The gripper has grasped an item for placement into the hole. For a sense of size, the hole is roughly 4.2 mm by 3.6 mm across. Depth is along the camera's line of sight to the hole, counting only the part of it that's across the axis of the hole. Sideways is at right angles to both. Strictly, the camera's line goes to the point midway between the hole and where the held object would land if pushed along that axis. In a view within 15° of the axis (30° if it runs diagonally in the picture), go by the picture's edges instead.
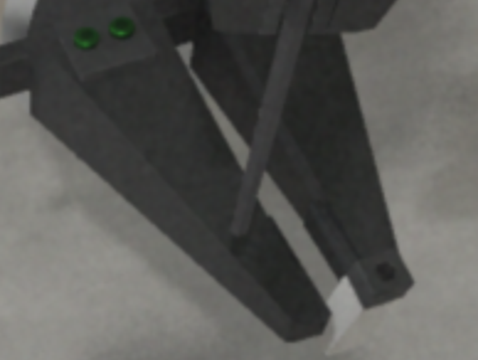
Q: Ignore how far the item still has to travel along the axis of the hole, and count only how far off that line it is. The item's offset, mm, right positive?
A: -25.2 mm

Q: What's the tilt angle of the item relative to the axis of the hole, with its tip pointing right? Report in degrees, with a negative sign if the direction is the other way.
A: 5.6

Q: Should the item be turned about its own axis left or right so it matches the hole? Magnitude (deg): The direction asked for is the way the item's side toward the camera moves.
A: Can't tell exactly from this view: somewhere between 13.0° left and 22.0° right. I'd look again from closer, or from another side.

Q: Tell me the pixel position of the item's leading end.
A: [238, 228]

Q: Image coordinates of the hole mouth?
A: [385, 271]

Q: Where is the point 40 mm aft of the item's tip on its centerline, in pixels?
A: [286, 53]

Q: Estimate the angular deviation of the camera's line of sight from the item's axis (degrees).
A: 34.1°

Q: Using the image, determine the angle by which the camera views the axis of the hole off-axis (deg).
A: 36.3°

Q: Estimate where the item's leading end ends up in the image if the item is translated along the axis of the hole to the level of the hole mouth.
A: [229, 248]

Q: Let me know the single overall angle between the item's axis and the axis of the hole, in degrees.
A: 5.9°
